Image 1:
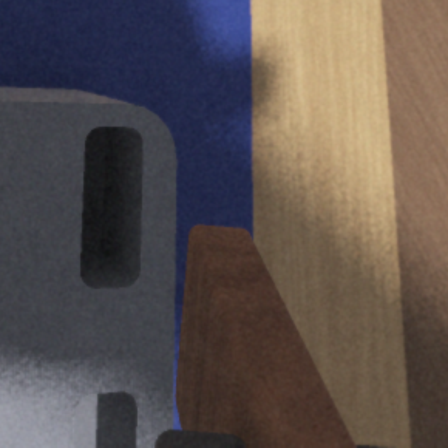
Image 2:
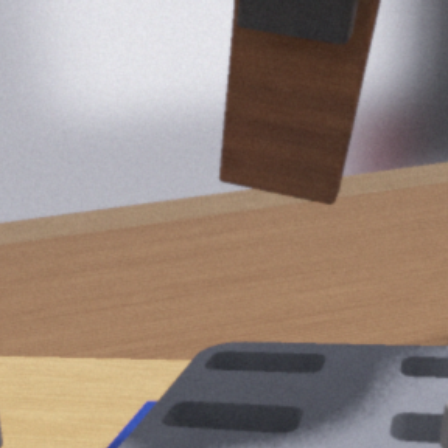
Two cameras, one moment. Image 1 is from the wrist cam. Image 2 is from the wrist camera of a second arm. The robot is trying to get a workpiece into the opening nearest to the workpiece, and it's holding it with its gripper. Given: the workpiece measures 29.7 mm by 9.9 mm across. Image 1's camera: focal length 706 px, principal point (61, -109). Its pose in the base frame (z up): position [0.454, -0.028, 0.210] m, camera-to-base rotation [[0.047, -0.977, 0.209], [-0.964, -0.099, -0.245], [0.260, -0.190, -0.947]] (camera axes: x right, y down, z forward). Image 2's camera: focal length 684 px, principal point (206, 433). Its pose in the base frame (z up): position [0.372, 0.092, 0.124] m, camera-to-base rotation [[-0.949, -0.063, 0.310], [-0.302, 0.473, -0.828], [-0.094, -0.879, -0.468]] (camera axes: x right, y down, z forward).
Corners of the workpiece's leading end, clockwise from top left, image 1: (189, 222), (251, 227), (234, 409), (173, 404)
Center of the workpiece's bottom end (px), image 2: (278, 185)
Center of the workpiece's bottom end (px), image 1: (212, 316)
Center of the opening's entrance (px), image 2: (264, 361)
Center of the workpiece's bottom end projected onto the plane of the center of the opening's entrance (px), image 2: (286, 361)
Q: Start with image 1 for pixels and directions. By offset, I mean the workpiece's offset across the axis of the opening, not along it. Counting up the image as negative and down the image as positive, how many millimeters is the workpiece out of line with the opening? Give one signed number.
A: +6 mm
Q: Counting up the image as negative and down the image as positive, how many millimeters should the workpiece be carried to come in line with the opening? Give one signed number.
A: -6 mm
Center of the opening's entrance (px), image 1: (112, 205)
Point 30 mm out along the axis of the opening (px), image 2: (258, 257)
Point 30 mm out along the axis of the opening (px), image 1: (165, 243)
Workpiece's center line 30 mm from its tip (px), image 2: (298, 55)
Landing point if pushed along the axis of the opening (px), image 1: (113, 235)
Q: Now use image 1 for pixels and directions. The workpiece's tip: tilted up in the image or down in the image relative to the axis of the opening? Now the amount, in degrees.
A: Up, 13°
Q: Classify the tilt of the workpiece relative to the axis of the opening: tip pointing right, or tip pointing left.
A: Right
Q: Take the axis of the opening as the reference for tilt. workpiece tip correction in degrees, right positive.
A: -15
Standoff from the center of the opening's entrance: 48 mm
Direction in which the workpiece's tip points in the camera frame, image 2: [-0.07, 0.69, 0.72]
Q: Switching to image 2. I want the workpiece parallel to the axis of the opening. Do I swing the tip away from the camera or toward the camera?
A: Toward
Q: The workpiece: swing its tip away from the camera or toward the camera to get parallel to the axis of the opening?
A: Toward
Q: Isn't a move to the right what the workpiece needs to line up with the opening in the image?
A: No
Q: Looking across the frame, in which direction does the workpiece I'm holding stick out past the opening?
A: To the right.
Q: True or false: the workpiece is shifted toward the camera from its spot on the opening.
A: True
